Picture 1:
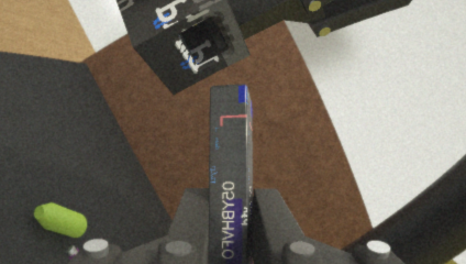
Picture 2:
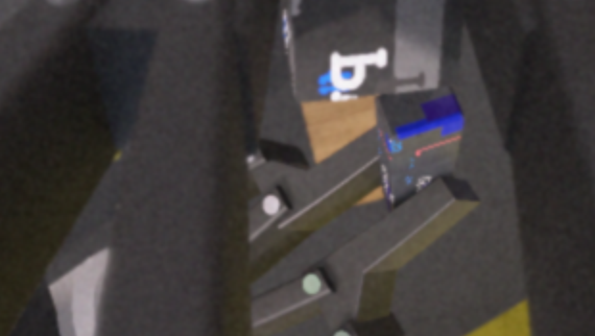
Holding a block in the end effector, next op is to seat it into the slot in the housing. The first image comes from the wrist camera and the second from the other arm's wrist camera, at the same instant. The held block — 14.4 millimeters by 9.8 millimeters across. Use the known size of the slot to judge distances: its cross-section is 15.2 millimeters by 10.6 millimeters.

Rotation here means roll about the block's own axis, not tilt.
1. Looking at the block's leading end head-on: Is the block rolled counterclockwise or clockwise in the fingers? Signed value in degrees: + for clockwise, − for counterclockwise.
+11

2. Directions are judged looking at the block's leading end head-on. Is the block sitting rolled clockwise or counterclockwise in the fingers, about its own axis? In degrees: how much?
Clockwise, 11°

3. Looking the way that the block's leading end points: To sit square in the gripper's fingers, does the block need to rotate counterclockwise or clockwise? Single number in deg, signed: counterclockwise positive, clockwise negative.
-11

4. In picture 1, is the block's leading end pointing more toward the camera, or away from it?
Away

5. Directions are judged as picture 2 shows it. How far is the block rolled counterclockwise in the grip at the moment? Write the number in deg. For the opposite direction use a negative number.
-11
